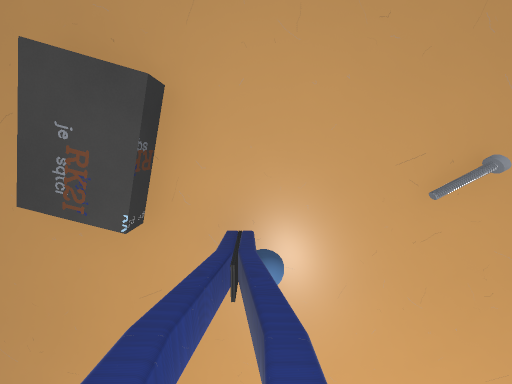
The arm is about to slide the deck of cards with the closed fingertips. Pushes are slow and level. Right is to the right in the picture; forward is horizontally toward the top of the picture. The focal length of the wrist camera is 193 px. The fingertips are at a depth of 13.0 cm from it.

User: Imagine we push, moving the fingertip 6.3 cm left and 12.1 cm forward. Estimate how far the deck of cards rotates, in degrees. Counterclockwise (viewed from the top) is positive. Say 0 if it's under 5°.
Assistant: 26
